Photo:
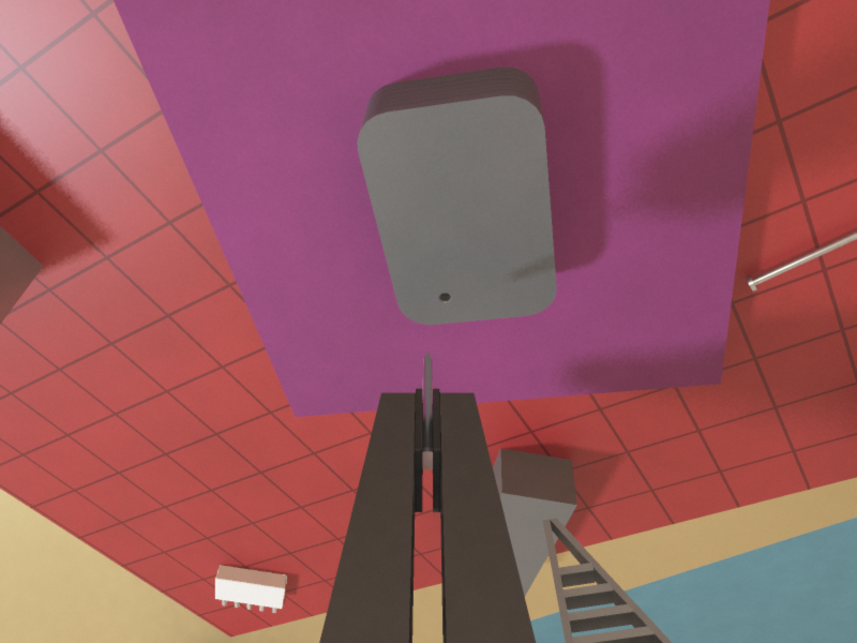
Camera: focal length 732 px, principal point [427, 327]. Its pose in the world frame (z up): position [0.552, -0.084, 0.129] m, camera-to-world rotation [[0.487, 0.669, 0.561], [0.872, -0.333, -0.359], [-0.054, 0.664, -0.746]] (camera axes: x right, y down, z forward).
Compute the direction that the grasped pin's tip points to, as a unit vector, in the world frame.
[0.12, -0.13, -0.98]
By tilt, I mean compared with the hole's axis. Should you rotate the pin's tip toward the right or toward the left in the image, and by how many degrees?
Toward the right, 3°
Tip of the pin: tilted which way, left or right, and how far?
3° to the left
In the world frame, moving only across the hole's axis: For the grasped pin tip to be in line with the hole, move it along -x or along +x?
+x
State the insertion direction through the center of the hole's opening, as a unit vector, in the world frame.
[0.00, 0.00, -1.00]
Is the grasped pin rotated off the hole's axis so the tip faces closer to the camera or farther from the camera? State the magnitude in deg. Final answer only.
Farther, 10 degrees
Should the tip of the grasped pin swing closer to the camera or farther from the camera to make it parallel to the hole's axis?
Closer
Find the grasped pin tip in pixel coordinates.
[427, 352]
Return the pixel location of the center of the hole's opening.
[445, 297]
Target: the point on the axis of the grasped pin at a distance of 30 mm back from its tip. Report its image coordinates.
[427, 452]
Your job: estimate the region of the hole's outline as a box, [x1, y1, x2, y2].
[439, 293, 450, 302]
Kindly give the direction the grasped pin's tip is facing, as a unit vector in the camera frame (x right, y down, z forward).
[0.00, -0.53, 0.85]
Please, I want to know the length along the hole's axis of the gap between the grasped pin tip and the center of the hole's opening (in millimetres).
17.6 mm
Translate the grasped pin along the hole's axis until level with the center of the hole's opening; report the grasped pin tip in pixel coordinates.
[431, 297]
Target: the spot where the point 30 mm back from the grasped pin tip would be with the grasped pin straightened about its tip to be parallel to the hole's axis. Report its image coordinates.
[418, 472]
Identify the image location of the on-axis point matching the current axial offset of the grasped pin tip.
[442, 352]
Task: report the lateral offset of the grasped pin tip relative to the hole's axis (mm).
3.0 mm
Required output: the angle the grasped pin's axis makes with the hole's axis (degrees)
10 degrees
